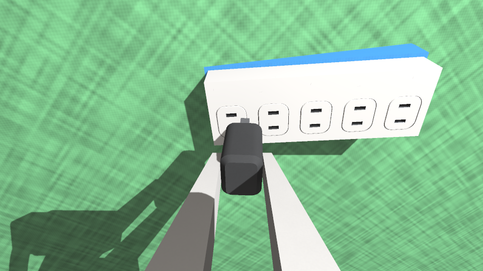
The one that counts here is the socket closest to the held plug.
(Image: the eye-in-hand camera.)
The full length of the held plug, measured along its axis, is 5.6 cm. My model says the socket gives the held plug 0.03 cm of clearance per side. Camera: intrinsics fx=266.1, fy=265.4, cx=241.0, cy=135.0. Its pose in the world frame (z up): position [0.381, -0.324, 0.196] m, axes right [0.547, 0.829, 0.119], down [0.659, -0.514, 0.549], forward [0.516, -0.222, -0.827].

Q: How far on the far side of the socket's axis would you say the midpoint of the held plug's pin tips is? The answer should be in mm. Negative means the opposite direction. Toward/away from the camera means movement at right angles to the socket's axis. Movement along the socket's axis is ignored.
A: -1.3

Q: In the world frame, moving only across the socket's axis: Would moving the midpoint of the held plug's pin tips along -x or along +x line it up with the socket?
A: -x

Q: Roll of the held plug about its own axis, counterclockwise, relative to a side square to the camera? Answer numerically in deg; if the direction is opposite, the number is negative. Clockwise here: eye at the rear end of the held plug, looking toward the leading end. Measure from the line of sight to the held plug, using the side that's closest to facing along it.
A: 3

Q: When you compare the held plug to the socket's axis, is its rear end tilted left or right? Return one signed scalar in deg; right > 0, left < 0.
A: -1

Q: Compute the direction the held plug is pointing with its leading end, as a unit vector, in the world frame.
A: [0.09, 0.14, -0.99]

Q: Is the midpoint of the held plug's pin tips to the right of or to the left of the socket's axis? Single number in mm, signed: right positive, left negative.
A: 9.7

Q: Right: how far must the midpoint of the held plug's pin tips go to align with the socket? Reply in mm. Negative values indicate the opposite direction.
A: -9.7

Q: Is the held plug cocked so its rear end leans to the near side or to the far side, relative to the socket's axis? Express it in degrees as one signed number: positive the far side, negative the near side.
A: 0

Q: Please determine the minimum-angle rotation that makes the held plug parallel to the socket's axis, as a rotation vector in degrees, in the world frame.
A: [-1, 1, 0]

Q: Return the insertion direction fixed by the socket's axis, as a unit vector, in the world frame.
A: [0.07, 0.13, -0.99]
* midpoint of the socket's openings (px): (232, 122)
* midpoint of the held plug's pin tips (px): (245, 126)
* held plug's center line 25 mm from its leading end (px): (243, 146)
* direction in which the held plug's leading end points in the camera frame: [0.05, -0.55, 0.83]
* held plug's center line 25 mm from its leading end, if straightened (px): (244, 146)
